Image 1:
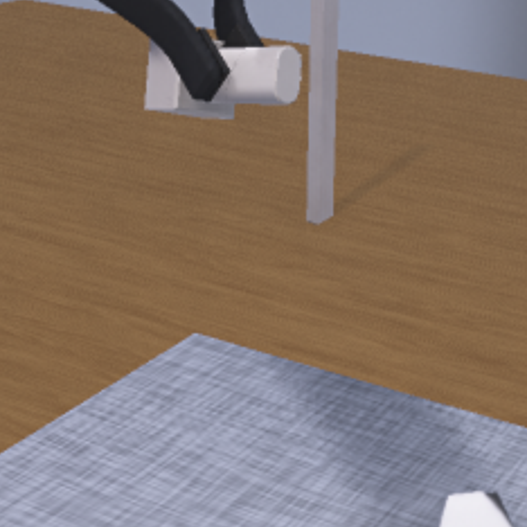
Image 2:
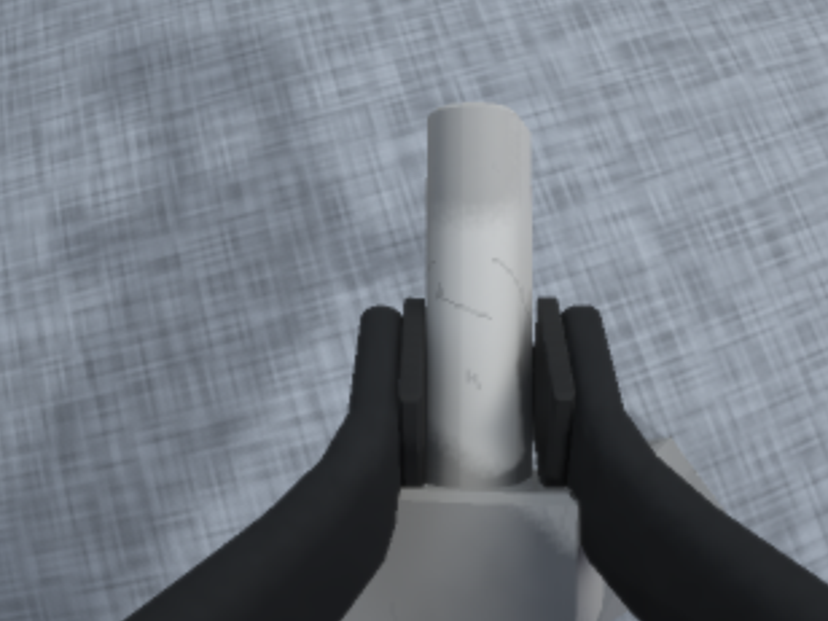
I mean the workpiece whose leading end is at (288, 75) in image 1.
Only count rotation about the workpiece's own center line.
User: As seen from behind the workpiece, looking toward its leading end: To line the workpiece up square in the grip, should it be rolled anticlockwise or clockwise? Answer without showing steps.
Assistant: Clockwise
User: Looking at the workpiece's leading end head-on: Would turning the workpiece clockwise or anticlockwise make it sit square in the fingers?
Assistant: Anticlockwise
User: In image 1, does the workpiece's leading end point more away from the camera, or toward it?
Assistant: Toward
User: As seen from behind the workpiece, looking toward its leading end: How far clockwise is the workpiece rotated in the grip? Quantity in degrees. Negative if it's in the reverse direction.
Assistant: -15
